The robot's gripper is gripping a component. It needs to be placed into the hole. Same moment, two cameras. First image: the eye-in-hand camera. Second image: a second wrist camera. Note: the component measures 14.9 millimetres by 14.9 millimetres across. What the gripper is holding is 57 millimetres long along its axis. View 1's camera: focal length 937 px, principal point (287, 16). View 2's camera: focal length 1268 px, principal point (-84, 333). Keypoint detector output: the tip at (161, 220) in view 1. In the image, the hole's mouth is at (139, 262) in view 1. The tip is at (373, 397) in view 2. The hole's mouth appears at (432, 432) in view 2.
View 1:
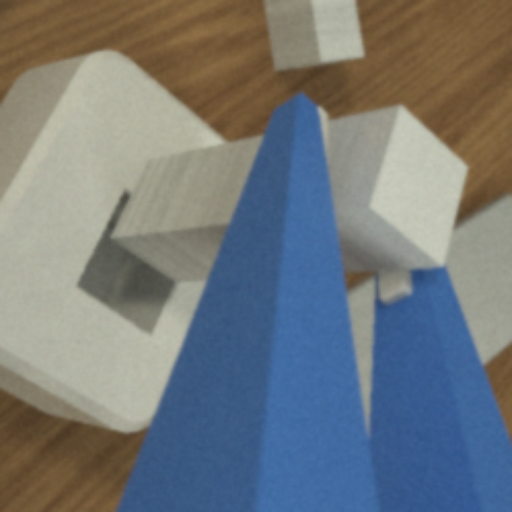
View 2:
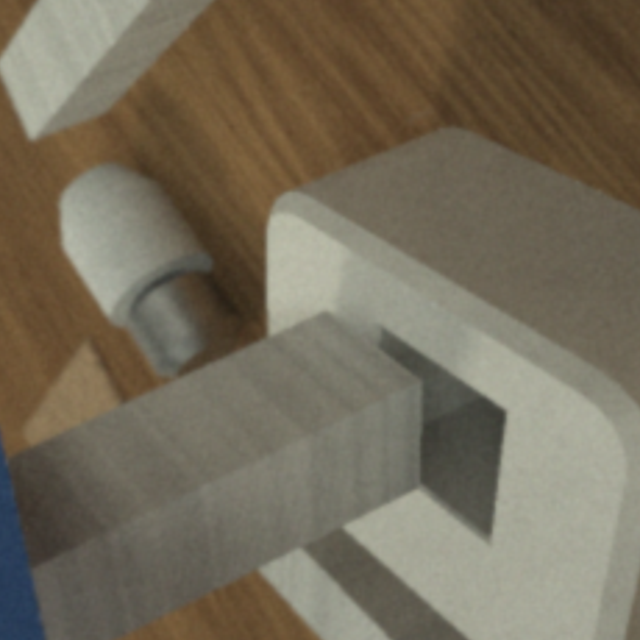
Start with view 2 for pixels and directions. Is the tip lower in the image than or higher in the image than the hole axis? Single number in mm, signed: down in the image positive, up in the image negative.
-5.8
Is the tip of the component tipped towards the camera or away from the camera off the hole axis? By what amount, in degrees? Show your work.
Tip at (373, 397)
30 mm back along its center line: (128, 515)
If it were straight, that would be at (133, 510)
The difference has a component of 6.7 px away from the camera
At about 3.3 px/mm, that's 6.7 / 3.3 = 2.0 mm
Its rear end leans asin(2.0 / 30) = 4° that way, so its tip points towards the camera
Answer: Towards, 4°
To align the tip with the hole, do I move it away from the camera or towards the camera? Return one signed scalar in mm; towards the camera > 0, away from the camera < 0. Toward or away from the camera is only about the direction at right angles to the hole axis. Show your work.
View 2: tip at (373, 397), hole at (432, 432)
View 1: tip at (161, 220), hole at (139, 262)
Let g be the gap along the axis, d the offset away from view 2's camera, and s the offset downward in view 2
s ≈ -5.8 mm
In view 2 it looks 3.4 mm out along the axis: 0.84 g + 0.53 d + 0.01 s = 3.4
In view 1 it looks -6.9 mm across the axis (down is positive): -0.93 d + 0.37 s = -6.9
Solving: g = 0.9 mm, d = 5.1 mm
Answer: 5.1
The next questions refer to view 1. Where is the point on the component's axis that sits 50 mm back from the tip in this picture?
(382, 190)
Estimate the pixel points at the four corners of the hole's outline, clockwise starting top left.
(125, 191), (194, 242), (153, 334), (78, 285)
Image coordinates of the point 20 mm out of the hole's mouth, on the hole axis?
(218, 264)
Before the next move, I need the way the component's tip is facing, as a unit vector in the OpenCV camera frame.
[-0.68, 0.23, 0.70]
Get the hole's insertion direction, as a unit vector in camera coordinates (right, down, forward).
[-0.70, 0.17, 0.69]
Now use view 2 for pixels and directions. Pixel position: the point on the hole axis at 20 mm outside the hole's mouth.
(269, 510)
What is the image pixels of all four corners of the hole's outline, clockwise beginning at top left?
(377, 326), (503, 412), (487, 540), (372, 449)
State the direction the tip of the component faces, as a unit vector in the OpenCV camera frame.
[0.90, -0.39, 0.18]
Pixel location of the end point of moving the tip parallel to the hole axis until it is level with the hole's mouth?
(379, 394)
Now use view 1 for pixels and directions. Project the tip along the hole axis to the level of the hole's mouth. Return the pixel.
(158, 221)
